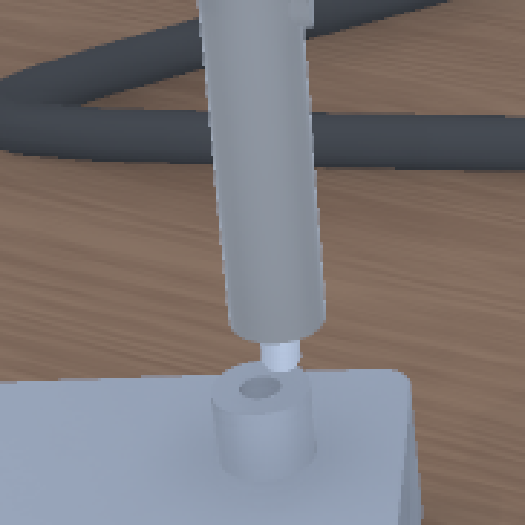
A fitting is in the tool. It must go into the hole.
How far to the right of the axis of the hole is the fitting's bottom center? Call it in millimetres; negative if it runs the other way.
2
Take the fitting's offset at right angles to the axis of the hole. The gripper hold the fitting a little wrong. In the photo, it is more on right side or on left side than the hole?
Right side
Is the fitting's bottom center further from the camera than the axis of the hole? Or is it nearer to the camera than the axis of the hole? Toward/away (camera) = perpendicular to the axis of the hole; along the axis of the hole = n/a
Nearer
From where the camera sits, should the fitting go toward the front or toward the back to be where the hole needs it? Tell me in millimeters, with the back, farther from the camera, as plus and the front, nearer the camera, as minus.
+1 mm
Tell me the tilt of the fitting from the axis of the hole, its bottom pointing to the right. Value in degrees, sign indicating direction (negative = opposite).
-1
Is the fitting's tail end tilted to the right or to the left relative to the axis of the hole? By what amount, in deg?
Right, 1 deg
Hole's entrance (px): x=260, y=387
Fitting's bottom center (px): x=281, y=363
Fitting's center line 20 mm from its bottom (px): x=264, y=168
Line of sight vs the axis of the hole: 58 deg
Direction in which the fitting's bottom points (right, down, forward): [0.06, 0.90, 0.44]
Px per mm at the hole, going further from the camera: 6.0
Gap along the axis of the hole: 3 mm
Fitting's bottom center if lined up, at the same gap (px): x=256, y=357
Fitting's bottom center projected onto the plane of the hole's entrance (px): x=285, y=393
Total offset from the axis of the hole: 3 mm
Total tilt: 2 deg
